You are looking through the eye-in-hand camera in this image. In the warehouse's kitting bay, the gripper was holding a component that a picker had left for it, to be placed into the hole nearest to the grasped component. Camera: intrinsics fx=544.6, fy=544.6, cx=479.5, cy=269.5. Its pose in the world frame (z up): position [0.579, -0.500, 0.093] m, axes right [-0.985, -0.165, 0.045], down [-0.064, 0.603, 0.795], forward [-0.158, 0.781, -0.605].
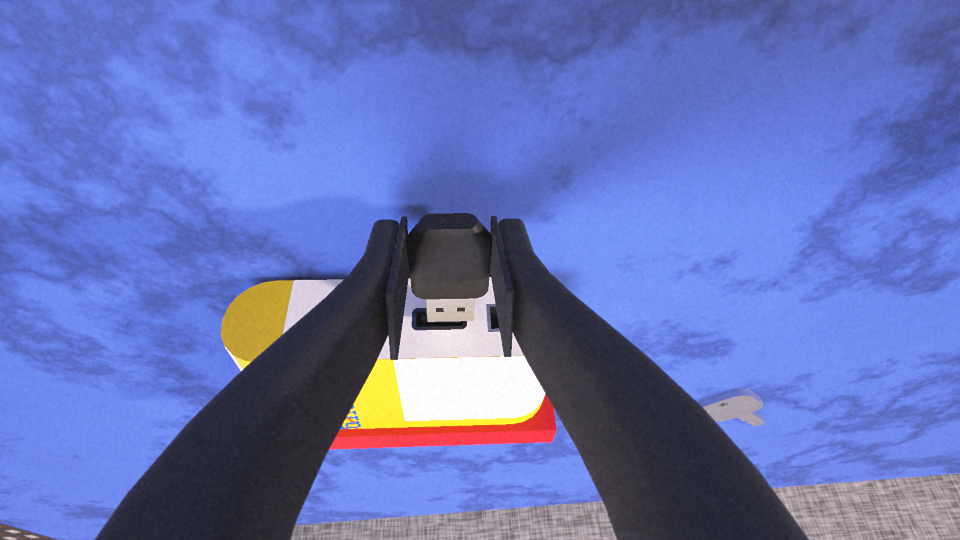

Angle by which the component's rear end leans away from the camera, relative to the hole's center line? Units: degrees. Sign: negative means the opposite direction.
+0.3
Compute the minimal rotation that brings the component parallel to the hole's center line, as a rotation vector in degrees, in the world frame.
[0, 0, 0]
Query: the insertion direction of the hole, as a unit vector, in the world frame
[-0.13, 0.99, 0.00]
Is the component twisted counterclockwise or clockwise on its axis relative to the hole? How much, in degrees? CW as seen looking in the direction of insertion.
0.0°
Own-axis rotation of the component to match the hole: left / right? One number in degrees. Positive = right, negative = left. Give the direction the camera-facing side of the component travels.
0.0
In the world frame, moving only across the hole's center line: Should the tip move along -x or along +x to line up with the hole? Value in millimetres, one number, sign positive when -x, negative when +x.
-2.9
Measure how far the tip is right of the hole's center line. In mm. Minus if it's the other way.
+2.9
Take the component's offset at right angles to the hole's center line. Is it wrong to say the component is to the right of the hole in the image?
No
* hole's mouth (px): [439, 318]
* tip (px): [450, 314]
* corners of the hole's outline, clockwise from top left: [416, 311], [462, 310], [462, 326], [415, 326]
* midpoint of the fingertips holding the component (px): [449, 243]
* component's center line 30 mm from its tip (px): [449, 239]
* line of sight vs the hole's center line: 32.3°
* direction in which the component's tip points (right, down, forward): [-0.04, 0.61, 0.79]
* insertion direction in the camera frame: [-0.04, 0.61, 0.79]
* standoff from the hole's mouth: 1.8 mm
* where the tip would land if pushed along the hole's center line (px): [450, 318]
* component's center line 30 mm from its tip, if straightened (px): [449, 239]
